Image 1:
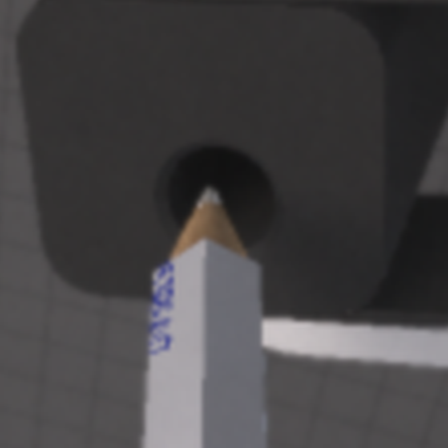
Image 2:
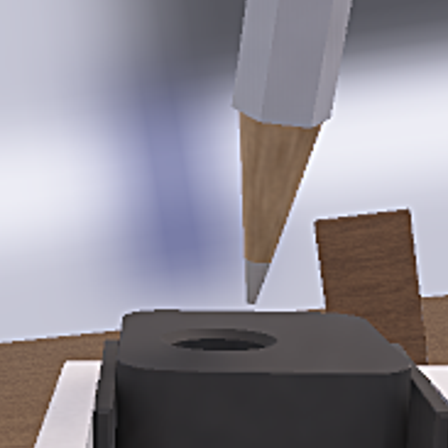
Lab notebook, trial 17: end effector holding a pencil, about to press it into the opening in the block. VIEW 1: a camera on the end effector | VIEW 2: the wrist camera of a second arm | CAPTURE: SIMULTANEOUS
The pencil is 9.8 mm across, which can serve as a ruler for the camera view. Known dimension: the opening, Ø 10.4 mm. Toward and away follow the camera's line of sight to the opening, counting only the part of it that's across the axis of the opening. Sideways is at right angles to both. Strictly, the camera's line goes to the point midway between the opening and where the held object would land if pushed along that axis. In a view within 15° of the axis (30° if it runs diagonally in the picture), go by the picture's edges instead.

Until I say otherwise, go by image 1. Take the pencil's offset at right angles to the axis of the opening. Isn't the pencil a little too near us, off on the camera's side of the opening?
Yes

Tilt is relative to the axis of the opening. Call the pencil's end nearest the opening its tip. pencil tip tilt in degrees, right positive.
-11

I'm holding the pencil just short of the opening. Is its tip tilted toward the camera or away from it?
Away from the camera.

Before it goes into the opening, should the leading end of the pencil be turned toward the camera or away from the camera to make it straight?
toward
